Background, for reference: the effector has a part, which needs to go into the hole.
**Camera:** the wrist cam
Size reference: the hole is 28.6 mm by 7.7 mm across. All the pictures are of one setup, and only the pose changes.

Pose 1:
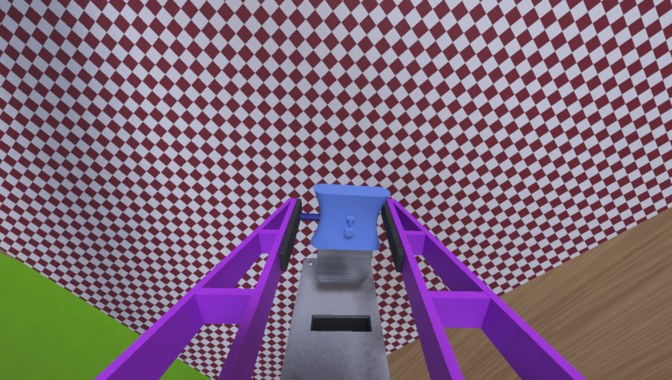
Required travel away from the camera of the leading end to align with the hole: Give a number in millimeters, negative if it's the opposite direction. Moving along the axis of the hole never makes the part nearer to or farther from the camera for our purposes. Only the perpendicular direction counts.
-11.4
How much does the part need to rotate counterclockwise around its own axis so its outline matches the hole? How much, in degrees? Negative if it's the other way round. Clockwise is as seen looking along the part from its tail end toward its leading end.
-4
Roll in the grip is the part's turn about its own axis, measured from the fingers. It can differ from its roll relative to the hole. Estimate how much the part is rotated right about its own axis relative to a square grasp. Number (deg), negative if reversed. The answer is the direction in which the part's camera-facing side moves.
5
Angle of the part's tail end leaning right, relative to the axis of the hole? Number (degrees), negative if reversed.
5
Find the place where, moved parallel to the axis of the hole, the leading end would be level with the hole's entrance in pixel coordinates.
(341, 305)
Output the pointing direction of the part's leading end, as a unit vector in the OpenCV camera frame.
[-0.09, 0.91, 0.41]
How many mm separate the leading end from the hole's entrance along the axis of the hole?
18.3 mm

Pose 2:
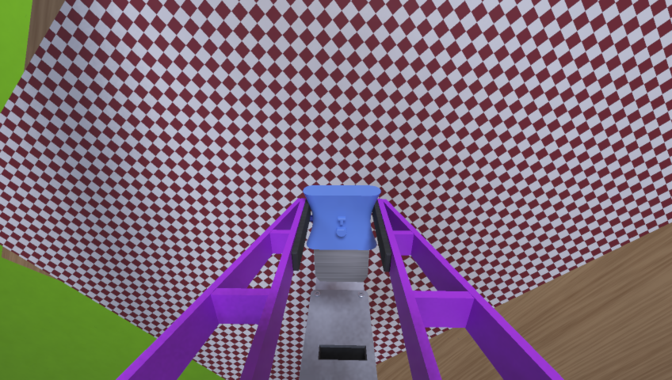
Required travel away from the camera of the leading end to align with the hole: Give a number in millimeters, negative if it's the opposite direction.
2.4
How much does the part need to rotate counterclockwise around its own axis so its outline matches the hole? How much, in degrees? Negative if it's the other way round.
0
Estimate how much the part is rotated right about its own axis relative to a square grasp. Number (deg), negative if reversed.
0
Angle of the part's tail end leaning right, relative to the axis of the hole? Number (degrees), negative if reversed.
0
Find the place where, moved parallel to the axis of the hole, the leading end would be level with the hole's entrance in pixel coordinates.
(340, 356)
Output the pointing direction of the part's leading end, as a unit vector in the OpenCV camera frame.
[0.00, 0.91, 0.42]
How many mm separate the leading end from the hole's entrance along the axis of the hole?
64.4 mm

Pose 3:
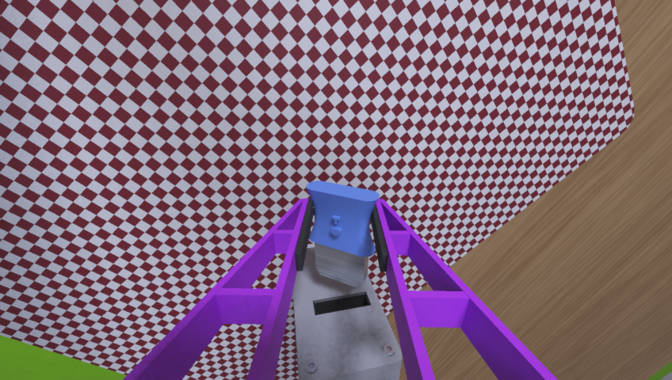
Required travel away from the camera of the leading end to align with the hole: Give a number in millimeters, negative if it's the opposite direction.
-2.0
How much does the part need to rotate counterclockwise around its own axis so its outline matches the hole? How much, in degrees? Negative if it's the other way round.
37
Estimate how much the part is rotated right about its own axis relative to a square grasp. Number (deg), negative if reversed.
-25
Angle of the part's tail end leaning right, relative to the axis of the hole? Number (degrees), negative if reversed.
0
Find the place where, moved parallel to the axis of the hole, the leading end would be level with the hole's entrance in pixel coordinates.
(341, 299)
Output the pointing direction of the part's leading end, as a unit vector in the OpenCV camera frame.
[0.00, 0.91, 0.42]
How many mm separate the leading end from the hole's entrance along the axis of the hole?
15.6 mm

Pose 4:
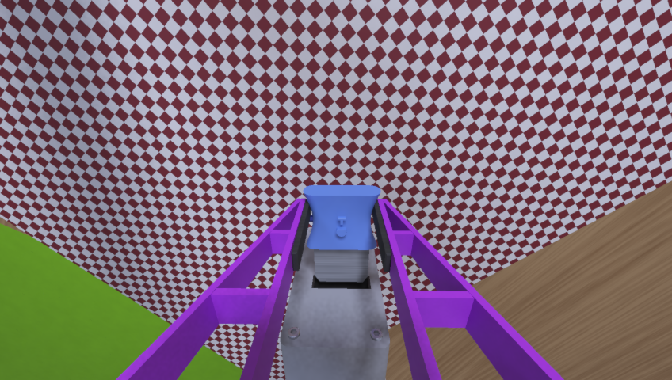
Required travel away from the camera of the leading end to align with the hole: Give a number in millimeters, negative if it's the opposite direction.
0.0
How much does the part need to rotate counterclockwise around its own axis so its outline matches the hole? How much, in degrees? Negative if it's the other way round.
0
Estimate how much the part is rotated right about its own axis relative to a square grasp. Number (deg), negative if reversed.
0
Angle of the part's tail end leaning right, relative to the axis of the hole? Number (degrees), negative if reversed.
0
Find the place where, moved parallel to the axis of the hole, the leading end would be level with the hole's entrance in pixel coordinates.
(341, 281)
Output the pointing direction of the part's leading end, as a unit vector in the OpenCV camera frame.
[0.00, 0.91, 0.42]
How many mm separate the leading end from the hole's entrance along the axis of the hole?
2.3 mm

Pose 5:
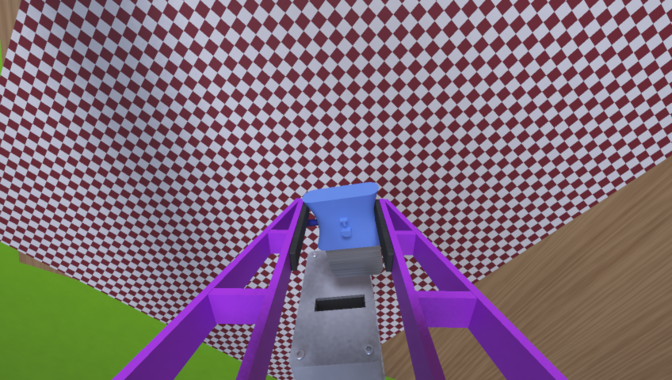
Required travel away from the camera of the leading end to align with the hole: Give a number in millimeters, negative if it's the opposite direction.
6.9
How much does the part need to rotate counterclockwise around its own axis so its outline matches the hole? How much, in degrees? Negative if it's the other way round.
5
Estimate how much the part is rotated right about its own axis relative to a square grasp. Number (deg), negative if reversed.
-4
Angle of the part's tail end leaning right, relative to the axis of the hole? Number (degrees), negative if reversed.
-4
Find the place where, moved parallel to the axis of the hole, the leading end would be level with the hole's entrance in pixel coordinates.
(363, 308)
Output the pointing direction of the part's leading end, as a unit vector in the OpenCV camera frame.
[0.21, 0.84, 0.49]
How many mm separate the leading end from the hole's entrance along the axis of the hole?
27.8 mm

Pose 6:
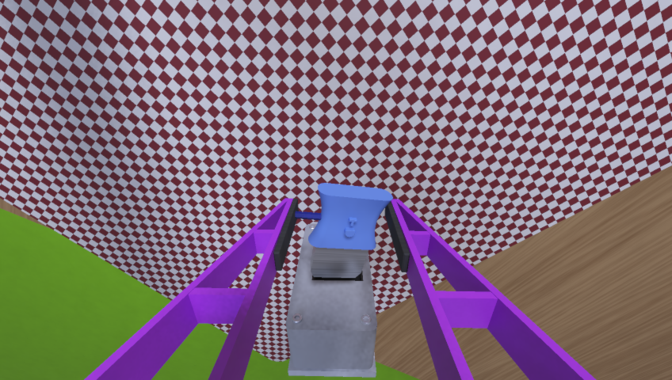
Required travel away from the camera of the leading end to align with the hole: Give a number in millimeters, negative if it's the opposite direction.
14.3
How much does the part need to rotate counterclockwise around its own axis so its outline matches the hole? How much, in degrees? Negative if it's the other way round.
-10
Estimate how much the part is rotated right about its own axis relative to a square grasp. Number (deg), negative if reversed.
10
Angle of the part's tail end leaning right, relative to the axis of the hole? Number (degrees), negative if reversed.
11
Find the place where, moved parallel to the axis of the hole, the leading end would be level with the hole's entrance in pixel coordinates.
(334, 293)
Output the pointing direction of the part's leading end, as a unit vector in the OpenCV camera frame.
[-0.19, 0.86, 0.47]
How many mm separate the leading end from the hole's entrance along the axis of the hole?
15.4 mm

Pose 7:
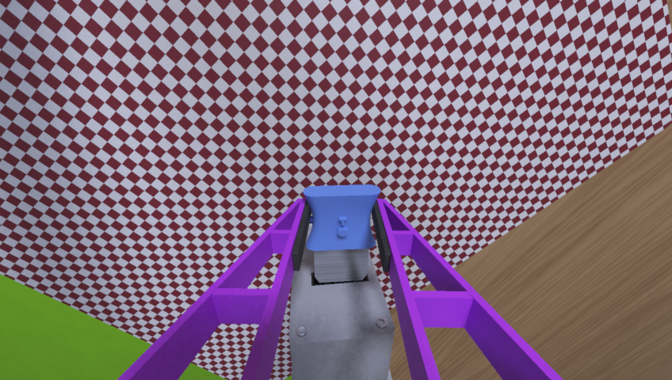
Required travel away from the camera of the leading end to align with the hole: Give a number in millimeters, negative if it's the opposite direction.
3.2
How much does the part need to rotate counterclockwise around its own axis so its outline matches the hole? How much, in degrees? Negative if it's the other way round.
2
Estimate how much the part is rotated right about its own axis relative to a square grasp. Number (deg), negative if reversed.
6
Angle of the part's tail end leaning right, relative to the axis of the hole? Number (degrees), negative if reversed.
0
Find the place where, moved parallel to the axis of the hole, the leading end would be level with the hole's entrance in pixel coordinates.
(340, 281)
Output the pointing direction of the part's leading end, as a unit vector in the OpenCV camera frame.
[-0.01, 0.90, 0.43]
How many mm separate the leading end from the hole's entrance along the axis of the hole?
2.3 mm

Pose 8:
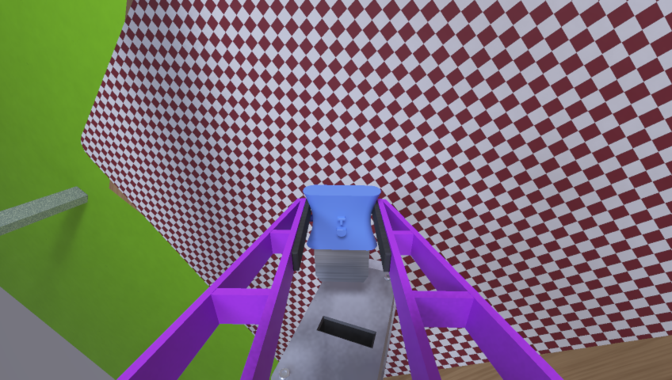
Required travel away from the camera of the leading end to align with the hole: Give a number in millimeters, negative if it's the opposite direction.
-10.2
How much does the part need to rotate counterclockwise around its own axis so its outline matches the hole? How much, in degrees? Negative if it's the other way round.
-16
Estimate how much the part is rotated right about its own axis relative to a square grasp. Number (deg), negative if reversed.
-2
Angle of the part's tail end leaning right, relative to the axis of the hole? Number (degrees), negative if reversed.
0
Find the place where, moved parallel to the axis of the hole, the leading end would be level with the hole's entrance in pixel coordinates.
(341, 314)
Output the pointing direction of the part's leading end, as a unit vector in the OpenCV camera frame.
[0.01, 0.91, 0.42]
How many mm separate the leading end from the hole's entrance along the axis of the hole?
27.0 mm
